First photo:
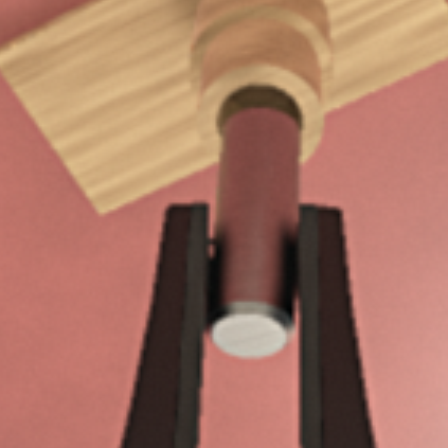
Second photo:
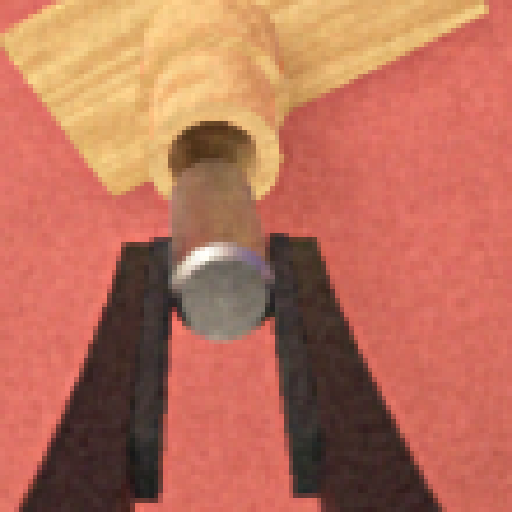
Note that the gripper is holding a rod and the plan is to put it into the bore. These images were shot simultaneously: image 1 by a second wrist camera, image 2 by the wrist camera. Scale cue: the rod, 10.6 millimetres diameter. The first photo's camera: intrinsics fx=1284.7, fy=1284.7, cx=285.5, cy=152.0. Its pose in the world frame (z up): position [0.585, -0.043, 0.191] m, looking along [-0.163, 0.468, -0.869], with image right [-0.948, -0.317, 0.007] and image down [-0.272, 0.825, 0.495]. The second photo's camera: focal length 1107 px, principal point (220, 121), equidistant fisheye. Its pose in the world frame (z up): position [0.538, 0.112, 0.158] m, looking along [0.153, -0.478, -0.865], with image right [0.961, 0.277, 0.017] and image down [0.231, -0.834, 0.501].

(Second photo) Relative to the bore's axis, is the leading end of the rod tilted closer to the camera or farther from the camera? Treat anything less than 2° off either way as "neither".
farther
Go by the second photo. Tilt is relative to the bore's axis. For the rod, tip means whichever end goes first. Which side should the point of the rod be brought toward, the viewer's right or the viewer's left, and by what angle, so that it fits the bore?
The viewer's right, 2°
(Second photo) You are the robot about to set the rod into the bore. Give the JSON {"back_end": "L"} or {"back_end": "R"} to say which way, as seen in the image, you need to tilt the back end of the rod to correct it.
{"back_end": "L"}
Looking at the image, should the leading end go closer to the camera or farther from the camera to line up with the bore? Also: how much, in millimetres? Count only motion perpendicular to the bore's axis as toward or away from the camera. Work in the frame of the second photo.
closer, 2.0 mm
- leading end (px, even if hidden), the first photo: (262, 130)
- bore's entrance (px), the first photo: (260, 122)
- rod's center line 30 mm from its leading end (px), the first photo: (250, 312)
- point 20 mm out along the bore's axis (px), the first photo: (258, 198)
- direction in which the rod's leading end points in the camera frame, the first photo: [0.03, -0.72, 0.69]
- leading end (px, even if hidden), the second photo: (212, 198)
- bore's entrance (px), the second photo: (213, 160)
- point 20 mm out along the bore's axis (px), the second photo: (215, 251)
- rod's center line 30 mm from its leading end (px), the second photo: (222, 285)
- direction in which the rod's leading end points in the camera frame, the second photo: [-0.04, -0.23, 0.97]
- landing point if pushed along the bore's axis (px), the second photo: (211, 172)
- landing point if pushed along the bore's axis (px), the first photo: (262, 110)
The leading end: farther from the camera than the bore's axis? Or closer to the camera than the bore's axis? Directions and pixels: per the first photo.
closer
